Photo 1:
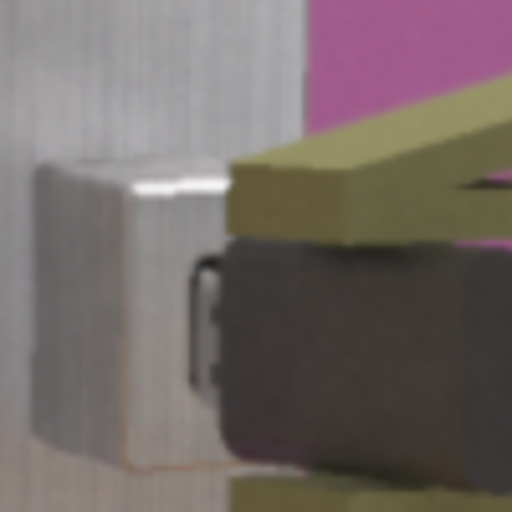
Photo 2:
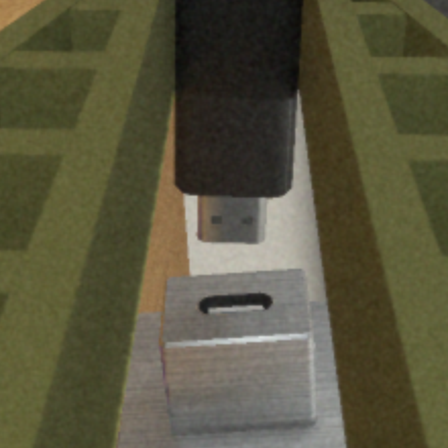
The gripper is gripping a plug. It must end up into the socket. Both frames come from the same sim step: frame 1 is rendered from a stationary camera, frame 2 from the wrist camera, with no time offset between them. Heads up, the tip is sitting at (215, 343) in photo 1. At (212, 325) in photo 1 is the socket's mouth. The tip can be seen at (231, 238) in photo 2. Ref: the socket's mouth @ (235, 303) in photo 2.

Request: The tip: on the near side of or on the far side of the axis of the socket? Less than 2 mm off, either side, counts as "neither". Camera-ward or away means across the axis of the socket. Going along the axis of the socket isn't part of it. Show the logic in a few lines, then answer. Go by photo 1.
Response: Photo 1: tip at (215, 343), socket at (212, 325)
Photo 2: tip at (231, 238), socket at (235, 303)
Let g be the gap along the axis, d the offset away from photo 1's camera, and s the offset downward in photo 1
s ≈ 1.0 mm
In photo 1 it looks 0.4 mm out along the axis: 0.44 g + 0.9 d = 0.4
In photo 2 it looks 7.5 mm out along the axis: 0.75 g - 0.62 d + 0.23 s = 7.5
Solving: g = 7.2 mm, d = -3.1 mm
Answer: Near side
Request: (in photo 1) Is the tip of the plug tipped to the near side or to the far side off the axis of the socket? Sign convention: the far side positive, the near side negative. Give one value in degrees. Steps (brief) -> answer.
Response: If it were straight, the plug would be seen about 26° from end-on
It's seen about 20° from end-on
Its back end leans 26 - 20 = 6° to the near side, so its tip points to the far side
Answer: 6
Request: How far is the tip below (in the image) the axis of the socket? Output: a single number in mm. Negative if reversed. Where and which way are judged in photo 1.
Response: 1.0
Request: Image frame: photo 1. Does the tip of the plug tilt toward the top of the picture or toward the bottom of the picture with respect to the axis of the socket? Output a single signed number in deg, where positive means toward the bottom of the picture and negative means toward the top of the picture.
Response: 4
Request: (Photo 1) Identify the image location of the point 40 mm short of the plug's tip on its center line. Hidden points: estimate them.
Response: (449, 365)
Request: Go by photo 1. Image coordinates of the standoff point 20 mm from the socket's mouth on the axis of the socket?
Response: (351, 367)
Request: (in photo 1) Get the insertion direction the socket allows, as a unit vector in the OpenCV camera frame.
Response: [-0.44, 0.01, 0.90]
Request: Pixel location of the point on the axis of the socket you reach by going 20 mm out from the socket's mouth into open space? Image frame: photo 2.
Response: (223, 162)
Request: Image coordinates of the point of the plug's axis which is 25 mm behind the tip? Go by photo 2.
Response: (237, 42)
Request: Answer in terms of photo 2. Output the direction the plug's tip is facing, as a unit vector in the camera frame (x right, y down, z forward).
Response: [-0.04, 0.95, 0.31]
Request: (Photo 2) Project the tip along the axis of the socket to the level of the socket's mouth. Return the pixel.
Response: (235, 286)
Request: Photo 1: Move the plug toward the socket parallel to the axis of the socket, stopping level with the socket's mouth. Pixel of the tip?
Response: (166, 328)
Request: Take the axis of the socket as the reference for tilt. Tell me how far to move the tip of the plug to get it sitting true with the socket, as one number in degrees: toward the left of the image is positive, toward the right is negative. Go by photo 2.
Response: -6°
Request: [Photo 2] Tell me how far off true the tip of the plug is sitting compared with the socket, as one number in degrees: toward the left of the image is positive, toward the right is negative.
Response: 6°
